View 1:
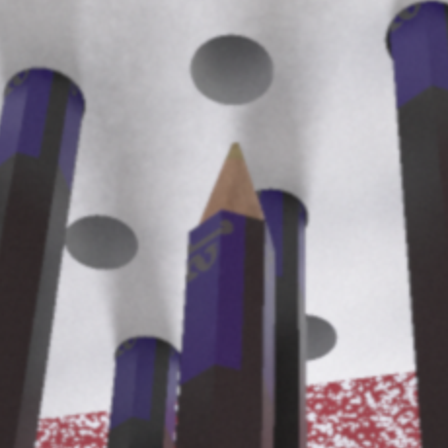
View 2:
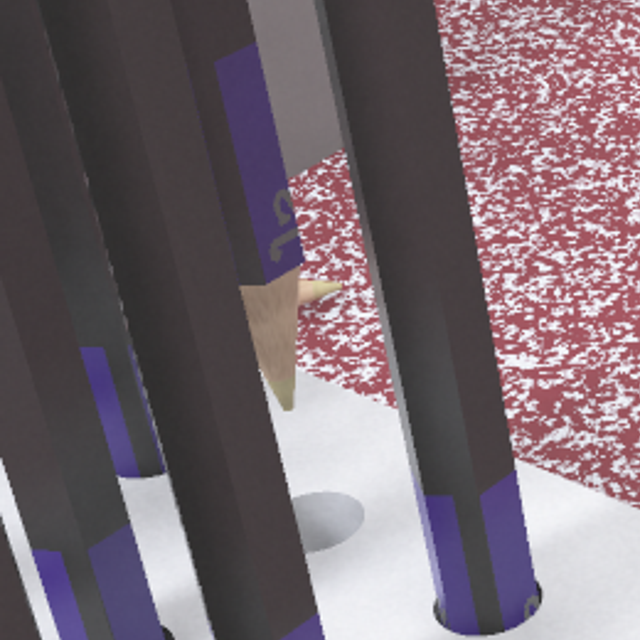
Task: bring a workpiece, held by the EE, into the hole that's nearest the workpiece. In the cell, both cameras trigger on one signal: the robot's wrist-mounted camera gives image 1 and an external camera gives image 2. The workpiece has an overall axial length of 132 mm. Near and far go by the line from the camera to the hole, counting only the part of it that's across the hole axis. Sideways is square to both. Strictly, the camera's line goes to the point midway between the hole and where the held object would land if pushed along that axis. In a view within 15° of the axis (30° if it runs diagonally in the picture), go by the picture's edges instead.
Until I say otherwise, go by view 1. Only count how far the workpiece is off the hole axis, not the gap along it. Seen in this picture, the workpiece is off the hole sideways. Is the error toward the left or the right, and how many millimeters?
Toward the right, 0.8 mm
